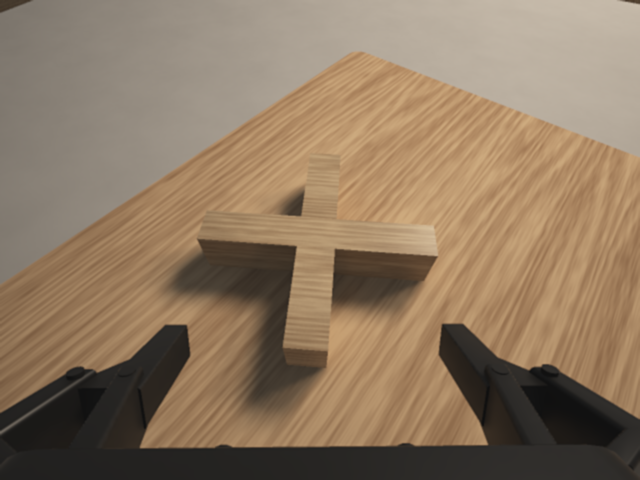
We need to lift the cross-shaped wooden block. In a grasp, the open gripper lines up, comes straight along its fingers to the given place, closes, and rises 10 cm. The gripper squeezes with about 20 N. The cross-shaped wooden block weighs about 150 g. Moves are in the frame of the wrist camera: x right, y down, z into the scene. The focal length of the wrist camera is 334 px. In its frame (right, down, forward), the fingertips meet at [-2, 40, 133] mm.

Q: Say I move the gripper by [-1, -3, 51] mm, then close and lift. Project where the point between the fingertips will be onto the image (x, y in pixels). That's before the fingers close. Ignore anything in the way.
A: [314, 306]

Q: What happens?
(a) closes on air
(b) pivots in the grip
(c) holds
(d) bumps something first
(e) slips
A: a
